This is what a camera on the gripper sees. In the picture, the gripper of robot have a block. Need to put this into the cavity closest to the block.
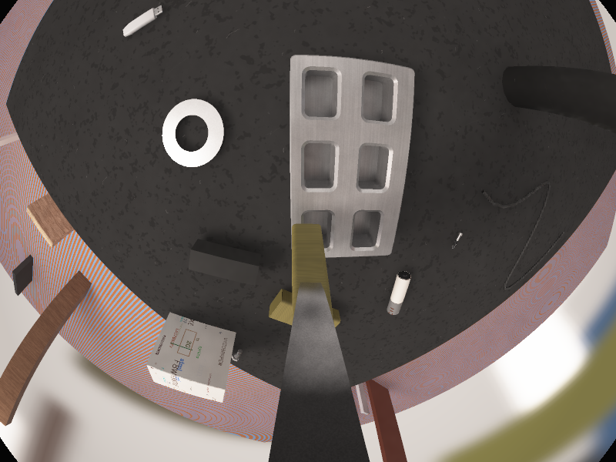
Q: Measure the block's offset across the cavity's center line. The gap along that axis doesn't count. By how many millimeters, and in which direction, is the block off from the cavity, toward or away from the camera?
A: 2 mm toward the camera
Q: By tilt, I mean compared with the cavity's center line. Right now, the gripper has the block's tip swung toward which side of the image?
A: Right
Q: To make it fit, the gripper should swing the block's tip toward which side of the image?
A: Left
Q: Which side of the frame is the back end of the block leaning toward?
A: Left
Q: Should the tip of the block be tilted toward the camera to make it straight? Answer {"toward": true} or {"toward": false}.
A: {"toward": false}
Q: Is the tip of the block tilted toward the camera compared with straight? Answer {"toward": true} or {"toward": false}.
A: {"toward": true}
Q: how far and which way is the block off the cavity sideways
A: 9 mm left
